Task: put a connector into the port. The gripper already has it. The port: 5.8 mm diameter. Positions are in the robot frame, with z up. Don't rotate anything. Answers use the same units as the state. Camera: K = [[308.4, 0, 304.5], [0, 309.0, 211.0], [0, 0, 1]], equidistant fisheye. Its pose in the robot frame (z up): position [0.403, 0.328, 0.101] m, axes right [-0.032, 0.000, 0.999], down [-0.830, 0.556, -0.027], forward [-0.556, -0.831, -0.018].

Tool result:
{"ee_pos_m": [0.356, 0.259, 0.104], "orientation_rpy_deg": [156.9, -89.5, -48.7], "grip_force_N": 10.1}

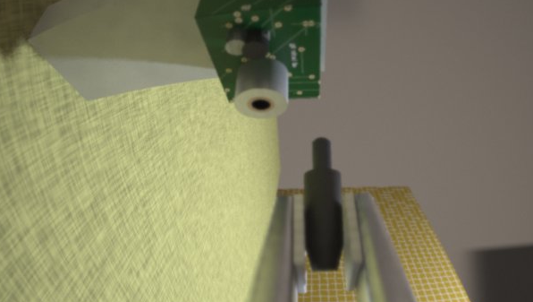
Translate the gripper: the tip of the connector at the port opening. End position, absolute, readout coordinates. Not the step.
[0.366, 0.255, 0.087]
